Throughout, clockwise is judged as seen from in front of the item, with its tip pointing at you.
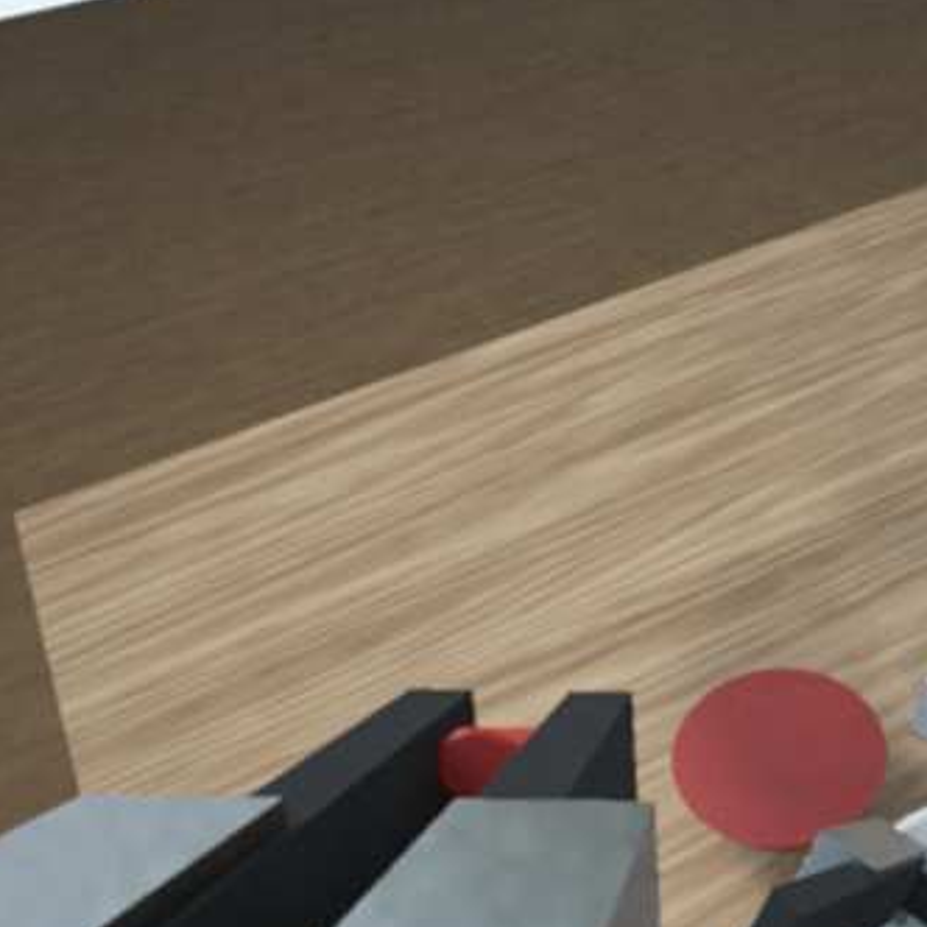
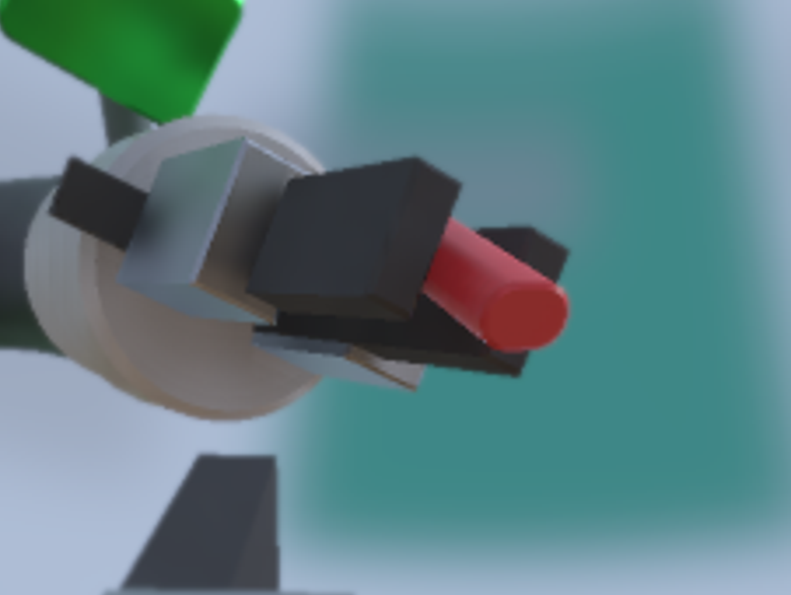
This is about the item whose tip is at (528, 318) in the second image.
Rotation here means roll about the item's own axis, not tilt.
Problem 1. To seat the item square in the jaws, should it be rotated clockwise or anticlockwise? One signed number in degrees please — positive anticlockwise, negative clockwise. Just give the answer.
-26

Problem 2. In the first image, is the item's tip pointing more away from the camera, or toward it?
Away

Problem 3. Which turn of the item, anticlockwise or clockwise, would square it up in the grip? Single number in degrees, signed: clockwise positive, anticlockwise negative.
26

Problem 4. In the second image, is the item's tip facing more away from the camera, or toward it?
Toward
